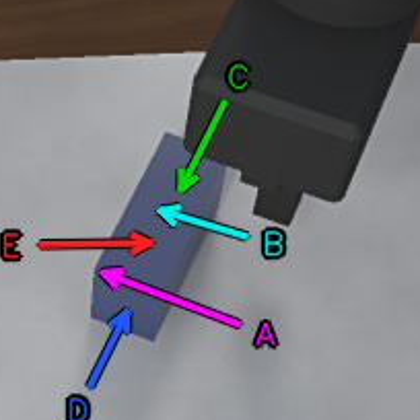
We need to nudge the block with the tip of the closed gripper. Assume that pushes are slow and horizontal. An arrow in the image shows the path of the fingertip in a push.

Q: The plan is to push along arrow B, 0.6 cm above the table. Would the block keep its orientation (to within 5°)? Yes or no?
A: No
